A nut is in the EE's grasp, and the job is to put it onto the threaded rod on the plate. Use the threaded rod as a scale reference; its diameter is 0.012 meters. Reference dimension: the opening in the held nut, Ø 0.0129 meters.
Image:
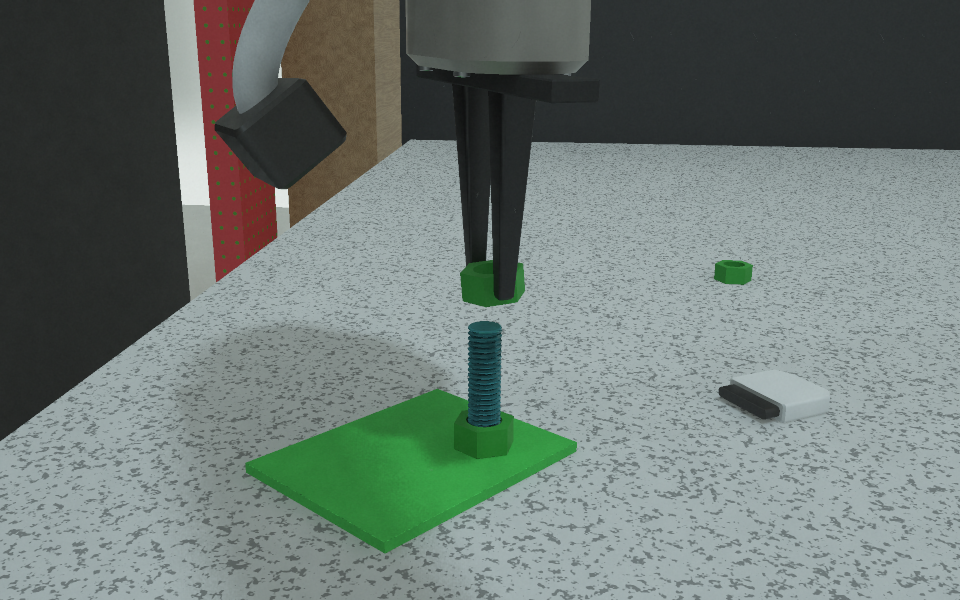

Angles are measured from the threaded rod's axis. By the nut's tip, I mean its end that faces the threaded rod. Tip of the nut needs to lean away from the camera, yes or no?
No
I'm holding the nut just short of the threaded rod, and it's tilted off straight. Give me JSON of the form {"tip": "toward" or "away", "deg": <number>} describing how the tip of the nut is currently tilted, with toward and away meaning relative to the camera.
{"tip": "away", "deg": 2}
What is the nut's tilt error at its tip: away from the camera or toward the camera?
The tip is off by 2° away from the camera.
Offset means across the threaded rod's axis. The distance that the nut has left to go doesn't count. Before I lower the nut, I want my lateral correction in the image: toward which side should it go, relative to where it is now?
The left.
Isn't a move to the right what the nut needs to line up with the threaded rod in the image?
No
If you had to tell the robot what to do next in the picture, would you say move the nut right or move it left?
I'd say move it left.
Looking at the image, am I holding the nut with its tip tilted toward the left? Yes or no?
No
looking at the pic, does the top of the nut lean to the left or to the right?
left
